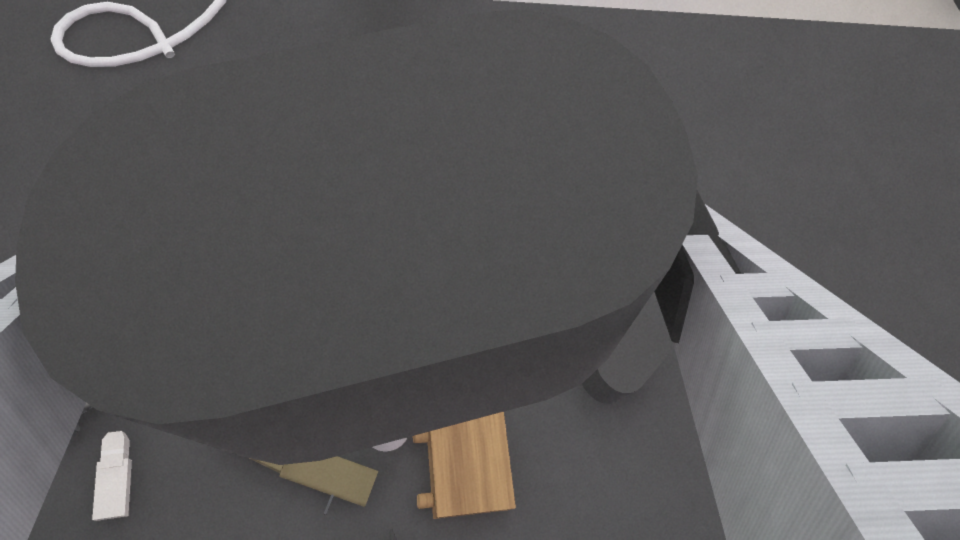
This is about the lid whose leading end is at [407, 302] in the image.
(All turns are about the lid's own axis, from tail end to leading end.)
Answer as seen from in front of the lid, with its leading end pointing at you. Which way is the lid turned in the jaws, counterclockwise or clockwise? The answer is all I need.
Clockwise
